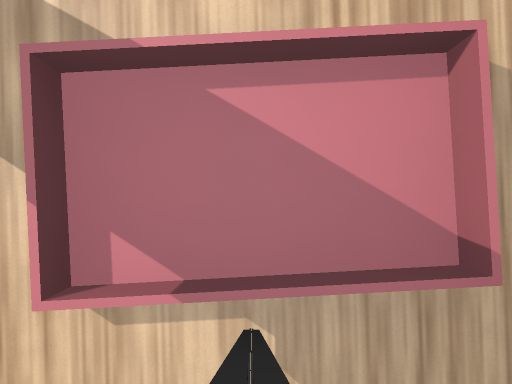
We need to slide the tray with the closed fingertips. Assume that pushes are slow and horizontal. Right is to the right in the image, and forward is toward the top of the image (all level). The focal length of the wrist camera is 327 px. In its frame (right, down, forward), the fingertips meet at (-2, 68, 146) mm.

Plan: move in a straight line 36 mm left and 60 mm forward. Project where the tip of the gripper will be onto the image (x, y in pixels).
(171, 209)

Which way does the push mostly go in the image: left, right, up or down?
up

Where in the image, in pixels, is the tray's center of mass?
(259, 168)

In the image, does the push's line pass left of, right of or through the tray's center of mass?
Left of it

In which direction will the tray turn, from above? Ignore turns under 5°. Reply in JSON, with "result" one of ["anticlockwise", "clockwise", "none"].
{"result": "clockwise"}
